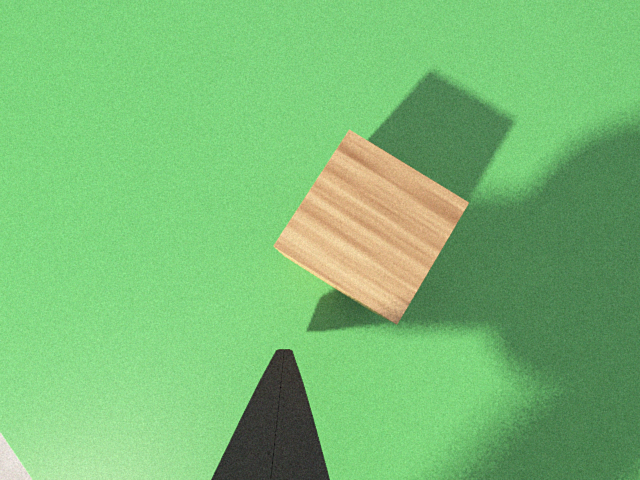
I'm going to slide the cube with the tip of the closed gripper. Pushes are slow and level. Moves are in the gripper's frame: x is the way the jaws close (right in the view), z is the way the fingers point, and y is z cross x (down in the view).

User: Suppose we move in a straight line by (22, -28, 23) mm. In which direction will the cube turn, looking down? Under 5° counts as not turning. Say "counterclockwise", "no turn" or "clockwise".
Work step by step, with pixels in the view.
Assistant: The push goes from (284, 356) to (342, 261).
In the view, it goes mostly up.
The center of mass is at (362, 233). Projected to the push's height, it's at (359, 236).
The push's line passes through the center of mass.
Pushing up, through the center of mass, slides it with almost no turn.
Answer: no turn

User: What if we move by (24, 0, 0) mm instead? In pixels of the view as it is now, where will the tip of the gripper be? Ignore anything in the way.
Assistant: (349, 356)

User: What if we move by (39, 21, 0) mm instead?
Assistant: (380, 391)
